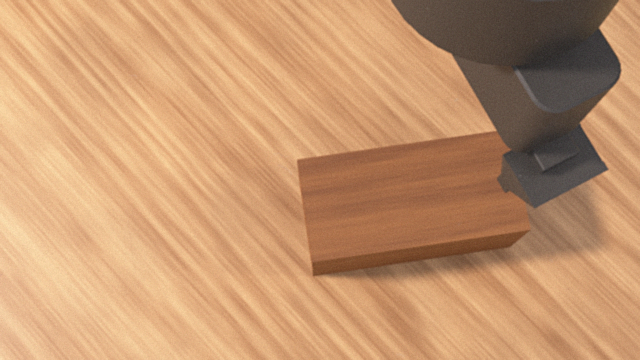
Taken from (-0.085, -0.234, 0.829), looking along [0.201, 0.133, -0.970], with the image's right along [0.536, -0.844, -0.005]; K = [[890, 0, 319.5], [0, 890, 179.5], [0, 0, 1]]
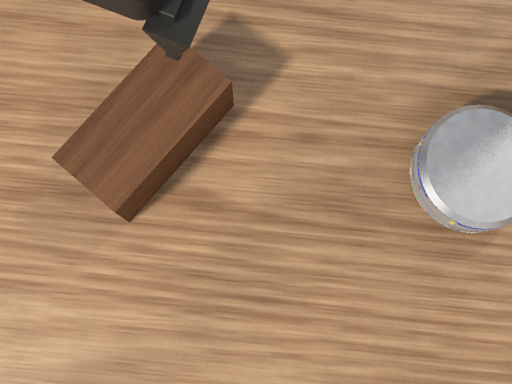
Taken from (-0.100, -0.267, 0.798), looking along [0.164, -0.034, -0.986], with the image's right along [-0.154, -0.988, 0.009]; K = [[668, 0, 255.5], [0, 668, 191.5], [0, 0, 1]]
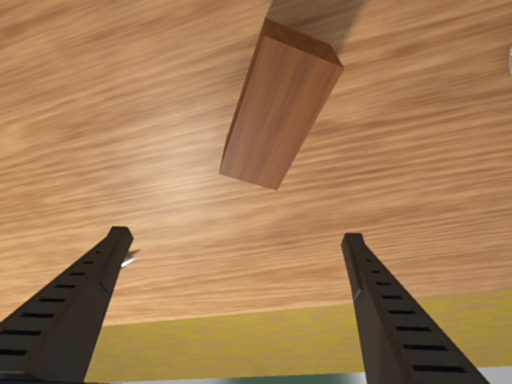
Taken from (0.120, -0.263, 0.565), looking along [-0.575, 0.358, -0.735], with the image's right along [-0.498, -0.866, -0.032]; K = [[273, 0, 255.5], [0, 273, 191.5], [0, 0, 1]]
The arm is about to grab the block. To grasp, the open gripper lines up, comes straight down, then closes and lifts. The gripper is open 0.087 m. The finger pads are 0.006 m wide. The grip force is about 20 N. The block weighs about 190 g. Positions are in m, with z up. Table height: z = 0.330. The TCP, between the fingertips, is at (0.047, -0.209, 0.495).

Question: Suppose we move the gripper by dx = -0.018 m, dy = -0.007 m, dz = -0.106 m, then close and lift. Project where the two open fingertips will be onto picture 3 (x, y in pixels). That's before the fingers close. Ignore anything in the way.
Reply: (210, 129) and (329, 131)

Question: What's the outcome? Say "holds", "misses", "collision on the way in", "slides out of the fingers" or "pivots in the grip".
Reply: misses
